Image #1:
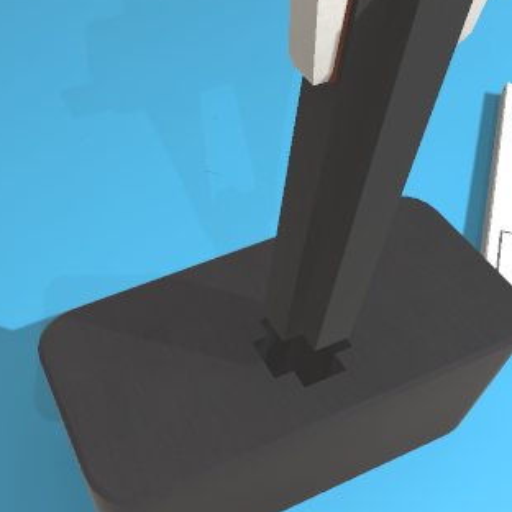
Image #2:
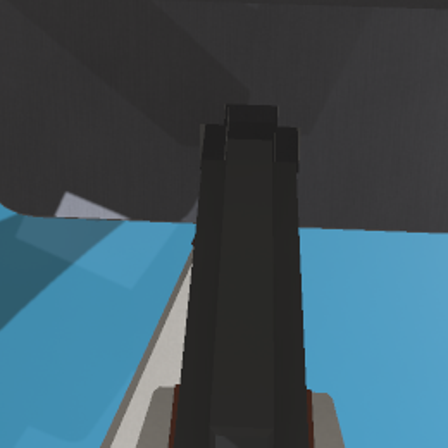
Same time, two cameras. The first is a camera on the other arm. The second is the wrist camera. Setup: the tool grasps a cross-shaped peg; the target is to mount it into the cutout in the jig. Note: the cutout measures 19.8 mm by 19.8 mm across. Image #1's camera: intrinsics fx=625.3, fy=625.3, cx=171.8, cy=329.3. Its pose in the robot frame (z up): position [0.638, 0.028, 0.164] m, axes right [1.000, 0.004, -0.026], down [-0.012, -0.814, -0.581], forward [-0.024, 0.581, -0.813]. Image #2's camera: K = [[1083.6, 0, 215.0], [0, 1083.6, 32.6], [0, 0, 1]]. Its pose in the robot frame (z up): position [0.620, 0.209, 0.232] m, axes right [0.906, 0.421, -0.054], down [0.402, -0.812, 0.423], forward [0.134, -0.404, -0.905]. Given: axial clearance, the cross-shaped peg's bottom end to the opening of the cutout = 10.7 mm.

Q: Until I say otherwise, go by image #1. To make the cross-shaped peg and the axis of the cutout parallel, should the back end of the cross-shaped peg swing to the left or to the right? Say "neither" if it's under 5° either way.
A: neither

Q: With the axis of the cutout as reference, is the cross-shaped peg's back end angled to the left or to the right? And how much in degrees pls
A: 0°
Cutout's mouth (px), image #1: [301, 344]
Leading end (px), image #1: [308, 315]
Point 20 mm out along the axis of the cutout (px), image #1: [316, 287]
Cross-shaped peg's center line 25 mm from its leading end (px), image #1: [331, 229]
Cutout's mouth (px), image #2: [249, 148]
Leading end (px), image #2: [248, 177]
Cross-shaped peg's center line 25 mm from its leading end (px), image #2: [246, 258]
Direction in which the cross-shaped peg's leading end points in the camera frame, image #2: [0.04, -0.42, 0.91]
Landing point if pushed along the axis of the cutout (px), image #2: [250, 147]
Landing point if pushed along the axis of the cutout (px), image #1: [301, 343]
